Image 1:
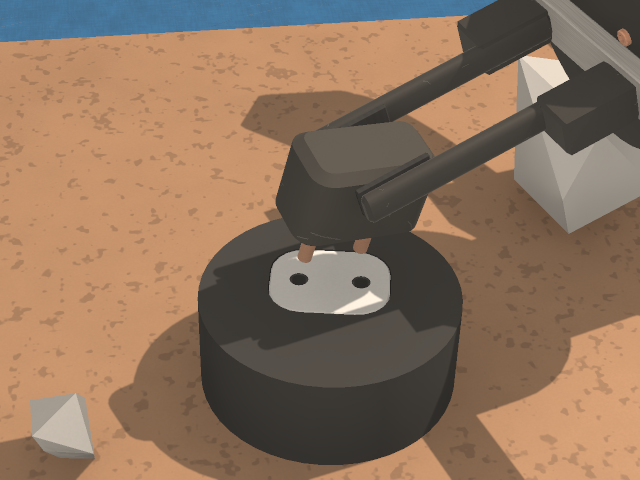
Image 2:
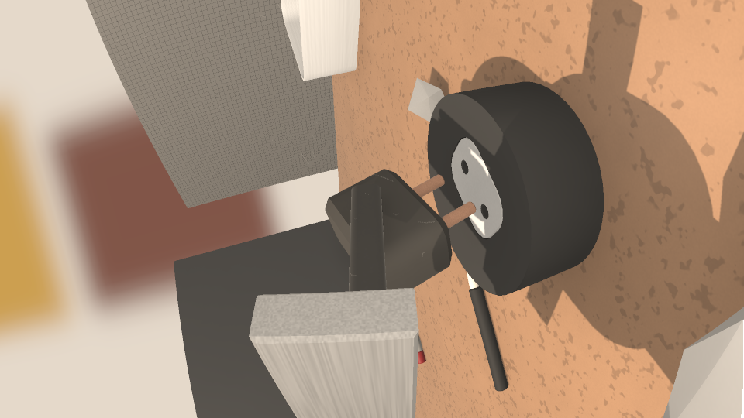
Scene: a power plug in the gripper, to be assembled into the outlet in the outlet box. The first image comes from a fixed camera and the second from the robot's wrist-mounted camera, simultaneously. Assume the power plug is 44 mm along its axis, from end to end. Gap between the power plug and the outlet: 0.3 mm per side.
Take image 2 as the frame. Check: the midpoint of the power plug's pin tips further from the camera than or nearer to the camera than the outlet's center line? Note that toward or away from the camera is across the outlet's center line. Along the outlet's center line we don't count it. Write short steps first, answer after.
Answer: Image 2: tip at (457, 192), outlet at (474, 188)
Image 1: tip at (332, 254), outlet at (330, 280)
Let g be the gap along the axis, d the offset away from image 2's camera, and s the offset downward in image 2
s ≈ -0.6 mm
In image 2 it looks 6.4 mm out along the axis: 0.9 g + 0.43 d = 6.4
In image 1 it looks 8.0 mm out along the axis: 0.76 g - 0.61 d - 0.23 s = 8.0
Solving: g = 8.3 mm, d = -2.5 mm
Final answer: Nearer
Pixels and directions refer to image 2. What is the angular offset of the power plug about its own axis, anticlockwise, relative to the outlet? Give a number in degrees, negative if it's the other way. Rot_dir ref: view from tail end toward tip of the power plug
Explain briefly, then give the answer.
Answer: Across its tip, its midline runs from (438, 176) to (476, 209)
Matched to the outlet, that would run from (439, 167) to (475, 218)
So it's rolled about 28° anticlockwise
Final answer: 28
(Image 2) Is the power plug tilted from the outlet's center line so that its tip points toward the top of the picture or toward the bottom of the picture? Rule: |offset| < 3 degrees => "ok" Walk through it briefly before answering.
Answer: Tip at (457, 192)
20 mm back along its center line: (410, 218)
If it were straight, that would be at (405, 206)
The difference has a component of 13.2 px toward the bottom of the picture
At about 2.89 px/mm, that's 13.2 / 2.89 = 4.6 mm
Its tail end leans asin(4.6 / 20) = 13° that way, so its tip points toward the top of the picture
Final answer: Up
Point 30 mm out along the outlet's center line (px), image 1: (332, 202)
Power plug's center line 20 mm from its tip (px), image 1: (348, 206)
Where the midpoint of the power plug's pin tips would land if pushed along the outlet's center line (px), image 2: (477, 186)
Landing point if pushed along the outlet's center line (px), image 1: (331, 275)
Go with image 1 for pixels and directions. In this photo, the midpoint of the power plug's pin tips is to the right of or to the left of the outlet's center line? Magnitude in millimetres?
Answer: 0.3 mm right
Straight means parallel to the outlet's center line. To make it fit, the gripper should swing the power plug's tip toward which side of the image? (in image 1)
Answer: Right
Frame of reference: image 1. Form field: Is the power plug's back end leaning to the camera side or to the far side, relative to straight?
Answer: The back end leans 5° to the camera side.
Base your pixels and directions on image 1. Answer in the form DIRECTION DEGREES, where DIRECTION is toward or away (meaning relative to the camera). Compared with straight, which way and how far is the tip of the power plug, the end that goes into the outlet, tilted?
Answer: away 5
